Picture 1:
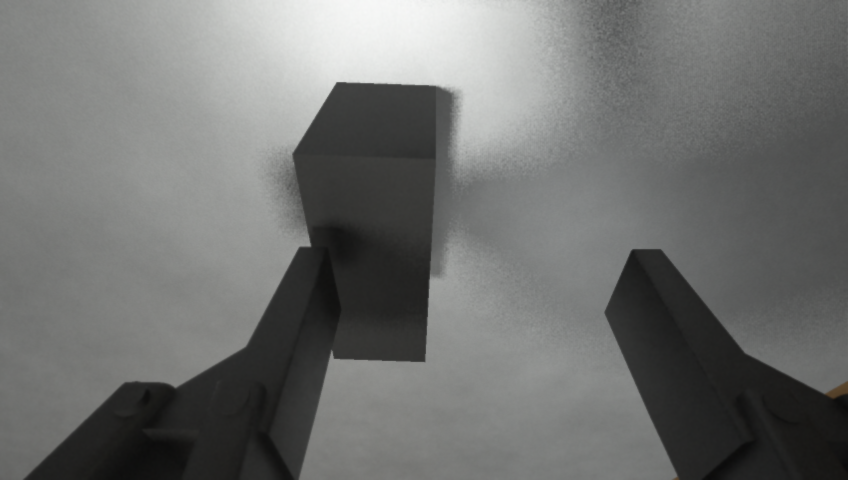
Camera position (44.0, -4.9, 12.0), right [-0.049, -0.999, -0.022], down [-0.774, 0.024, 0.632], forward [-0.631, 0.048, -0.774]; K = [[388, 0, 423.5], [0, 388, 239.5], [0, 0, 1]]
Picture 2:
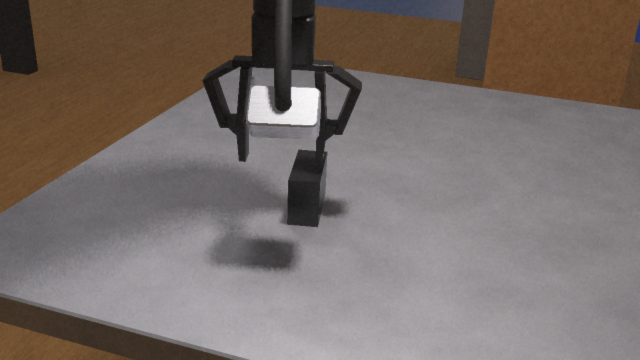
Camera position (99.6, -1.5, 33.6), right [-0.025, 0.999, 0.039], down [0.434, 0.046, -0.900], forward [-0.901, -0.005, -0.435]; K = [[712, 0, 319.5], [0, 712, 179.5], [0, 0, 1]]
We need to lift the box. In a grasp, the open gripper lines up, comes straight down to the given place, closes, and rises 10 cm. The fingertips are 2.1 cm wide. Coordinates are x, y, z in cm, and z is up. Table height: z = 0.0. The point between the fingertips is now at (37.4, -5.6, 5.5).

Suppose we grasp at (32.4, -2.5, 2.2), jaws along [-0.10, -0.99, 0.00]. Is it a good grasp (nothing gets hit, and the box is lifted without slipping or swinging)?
Yes.
